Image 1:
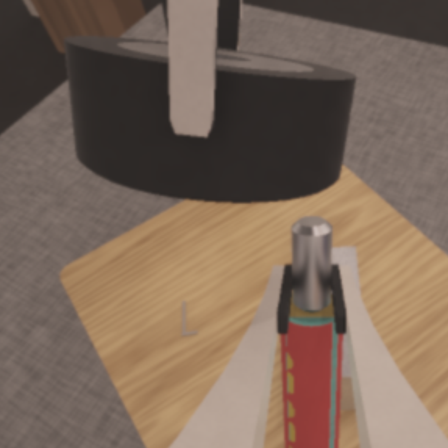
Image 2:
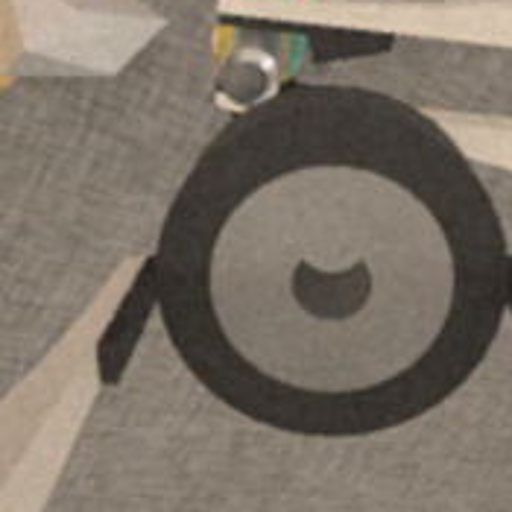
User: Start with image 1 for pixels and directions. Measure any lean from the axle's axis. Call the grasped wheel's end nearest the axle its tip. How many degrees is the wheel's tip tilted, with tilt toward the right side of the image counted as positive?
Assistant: -7.5°
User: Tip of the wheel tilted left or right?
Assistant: Left
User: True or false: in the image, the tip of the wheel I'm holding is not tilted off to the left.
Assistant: False
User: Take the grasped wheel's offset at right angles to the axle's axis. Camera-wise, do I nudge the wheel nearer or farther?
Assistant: farther
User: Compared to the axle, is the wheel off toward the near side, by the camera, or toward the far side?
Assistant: Toward the near side, 12.1 mm.
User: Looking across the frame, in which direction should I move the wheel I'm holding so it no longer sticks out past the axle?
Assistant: To the right.
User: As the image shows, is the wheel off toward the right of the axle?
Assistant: No
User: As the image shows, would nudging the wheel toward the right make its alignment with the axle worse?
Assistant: No
